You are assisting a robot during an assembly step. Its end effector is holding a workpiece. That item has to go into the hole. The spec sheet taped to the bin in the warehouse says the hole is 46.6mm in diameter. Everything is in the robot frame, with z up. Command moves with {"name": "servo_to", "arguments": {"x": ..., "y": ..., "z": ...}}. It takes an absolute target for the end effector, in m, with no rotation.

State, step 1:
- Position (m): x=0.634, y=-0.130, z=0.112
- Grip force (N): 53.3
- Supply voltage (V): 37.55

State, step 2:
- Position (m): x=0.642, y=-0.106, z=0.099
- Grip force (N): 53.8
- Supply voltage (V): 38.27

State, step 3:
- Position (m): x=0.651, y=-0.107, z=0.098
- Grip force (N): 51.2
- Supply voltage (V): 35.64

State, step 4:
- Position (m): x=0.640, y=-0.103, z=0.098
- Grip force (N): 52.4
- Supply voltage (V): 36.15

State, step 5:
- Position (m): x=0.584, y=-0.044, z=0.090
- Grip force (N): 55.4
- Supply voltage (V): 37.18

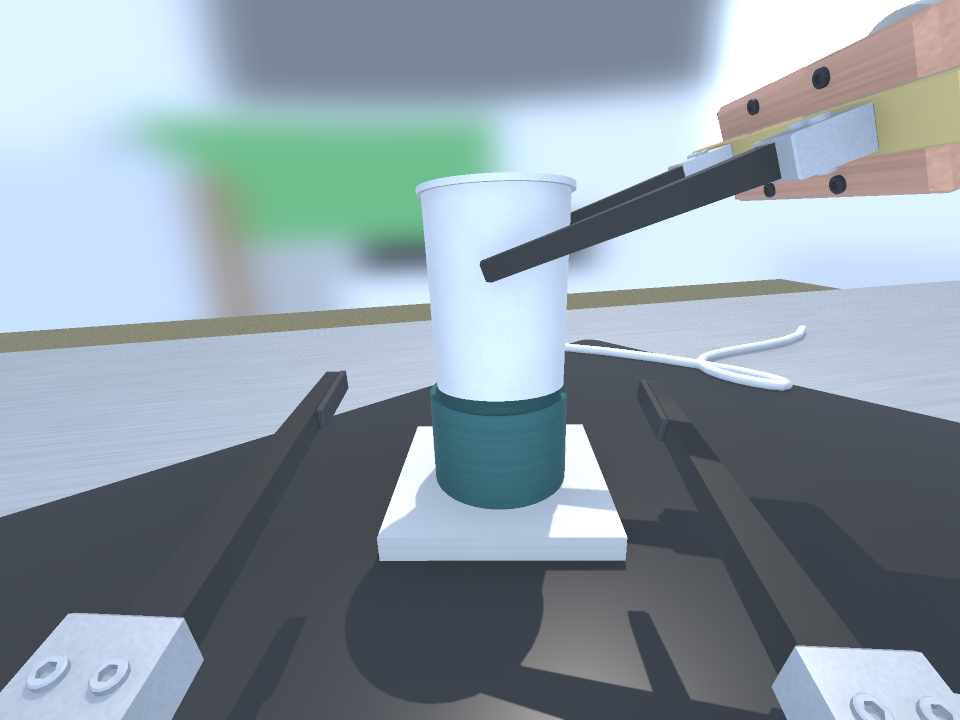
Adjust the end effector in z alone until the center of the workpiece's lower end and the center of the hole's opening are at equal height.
{"name": "servo_to", "arguments": {"x": 0.584, "y": -0.044, "z": 0.085}}

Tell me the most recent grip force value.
55.4 N

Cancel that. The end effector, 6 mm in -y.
{"name": "servo_to", "arguments": {"x": 0.584, "y": -0.050, "z": 0.090}}
